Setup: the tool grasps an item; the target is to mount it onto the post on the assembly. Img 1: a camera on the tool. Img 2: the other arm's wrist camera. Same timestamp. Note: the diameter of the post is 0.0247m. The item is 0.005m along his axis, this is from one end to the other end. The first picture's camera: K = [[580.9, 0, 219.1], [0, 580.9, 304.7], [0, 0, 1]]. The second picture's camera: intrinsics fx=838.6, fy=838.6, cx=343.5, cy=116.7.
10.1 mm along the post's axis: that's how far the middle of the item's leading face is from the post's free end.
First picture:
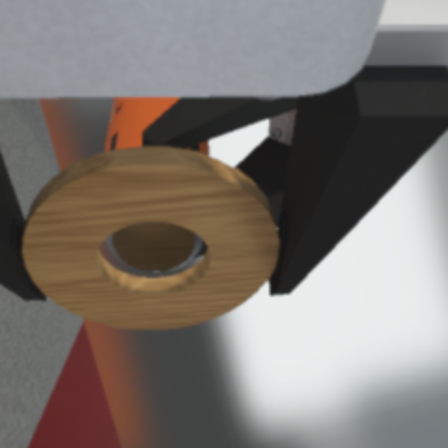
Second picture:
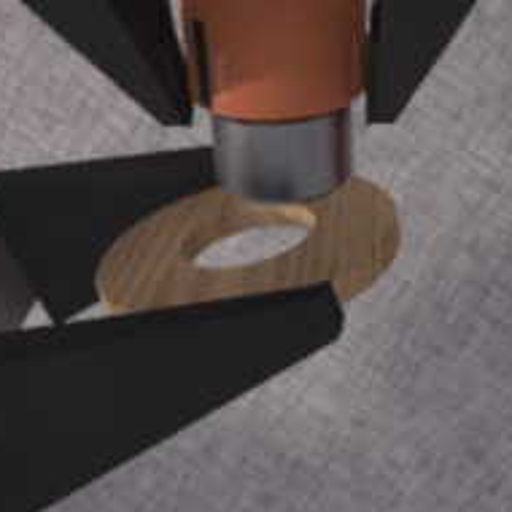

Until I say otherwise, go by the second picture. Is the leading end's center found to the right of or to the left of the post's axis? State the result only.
Left
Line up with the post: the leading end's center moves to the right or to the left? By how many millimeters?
Right, 7.8 mm
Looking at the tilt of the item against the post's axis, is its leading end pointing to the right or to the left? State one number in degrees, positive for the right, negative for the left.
-7.9
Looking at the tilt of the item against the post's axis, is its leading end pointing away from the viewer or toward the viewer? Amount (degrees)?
Away, 3.6°
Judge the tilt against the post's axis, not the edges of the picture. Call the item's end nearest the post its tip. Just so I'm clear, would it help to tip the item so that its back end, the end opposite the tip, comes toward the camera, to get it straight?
No
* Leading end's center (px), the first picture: (153, 243)
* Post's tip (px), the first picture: (154, 241)
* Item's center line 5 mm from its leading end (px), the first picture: (154, 260)
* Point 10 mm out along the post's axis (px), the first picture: (152, 268)
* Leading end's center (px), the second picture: (247, 233)
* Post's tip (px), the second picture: (286, 180)
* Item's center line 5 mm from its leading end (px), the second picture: (253, 256)
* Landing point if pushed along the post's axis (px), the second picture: (242, 183)
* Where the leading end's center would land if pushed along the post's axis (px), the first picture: (155, 216)
